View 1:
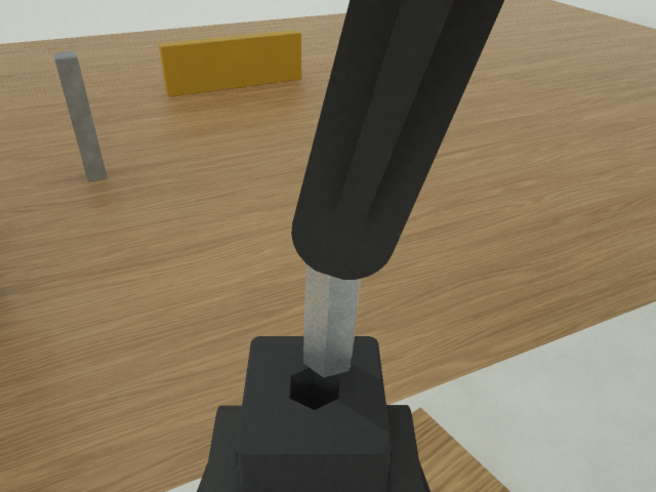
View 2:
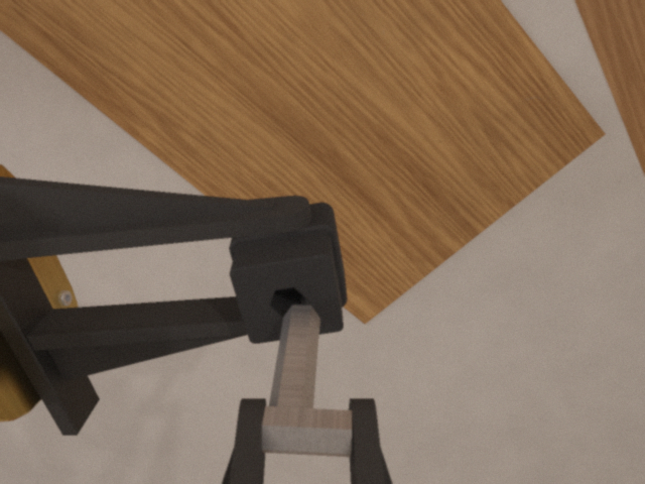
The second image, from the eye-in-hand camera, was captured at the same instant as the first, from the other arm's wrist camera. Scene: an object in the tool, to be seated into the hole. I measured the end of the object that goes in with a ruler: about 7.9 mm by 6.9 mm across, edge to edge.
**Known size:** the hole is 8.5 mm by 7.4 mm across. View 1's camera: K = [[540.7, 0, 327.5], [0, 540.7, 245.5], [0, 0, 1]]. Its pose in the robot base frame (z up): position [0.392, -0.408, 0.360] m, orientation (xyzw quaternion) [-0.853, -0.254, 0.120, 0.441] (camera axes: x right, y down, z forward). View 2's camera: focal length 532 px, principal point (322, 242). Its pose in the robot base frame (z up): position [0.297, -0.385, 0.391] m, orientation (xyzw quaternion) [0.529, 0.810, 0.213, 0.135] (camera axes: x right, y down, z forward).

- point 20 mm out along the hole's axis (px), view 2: (284, 364)
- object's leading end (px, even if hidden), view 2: (302, 316)
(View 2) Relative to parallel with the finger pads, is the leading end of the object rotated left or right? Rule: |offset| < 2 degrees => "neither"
right
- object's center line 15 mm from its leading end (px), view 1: (333, 285)
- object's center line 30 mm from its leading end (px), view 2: (288, 429)
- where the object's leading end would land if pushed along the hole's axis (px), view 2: (302, 308)
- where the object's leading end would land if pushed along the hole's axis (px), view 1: (327, 372)
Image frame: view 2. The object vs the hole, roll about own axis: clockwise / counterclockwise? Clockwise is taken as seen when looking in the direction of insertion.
clockwise
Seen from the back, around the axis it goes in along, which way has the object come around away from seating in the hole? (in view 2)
Clockwise
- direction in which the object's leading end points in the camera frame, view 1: [-0.05, 0.78, 0.63]
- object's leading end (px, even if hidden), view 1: (328, 358)
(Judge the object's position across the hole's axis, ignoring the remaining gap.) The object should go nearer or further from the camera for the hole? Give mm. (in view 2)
Nearer, 1.4 mm.
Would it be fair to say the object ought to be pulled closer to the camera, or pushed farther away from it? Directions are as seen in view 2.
pulled
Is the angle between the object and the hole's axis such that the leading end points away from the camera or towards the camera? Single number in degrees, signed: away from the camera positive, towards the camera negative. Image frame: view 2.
-2
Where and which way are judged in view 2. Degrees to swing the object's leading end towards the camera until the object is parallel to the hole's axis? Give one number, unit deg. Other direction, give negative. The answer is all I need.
-2
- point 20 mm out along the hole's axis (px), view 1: (315, 282)
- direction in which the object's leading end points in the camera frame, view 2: [0.05, -0.52, 0.85]
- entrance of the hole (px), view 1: (314, 386)
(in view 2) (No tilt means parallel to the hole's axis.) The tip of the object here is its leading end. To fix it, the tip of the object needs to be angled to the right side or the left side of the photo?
It needs to be angled to the left side.
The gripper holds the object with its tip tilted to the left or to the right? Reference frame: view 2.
The tip is tilted to the right.
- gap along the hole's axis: 3.1 mm
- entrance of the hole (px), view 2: (288, 302)
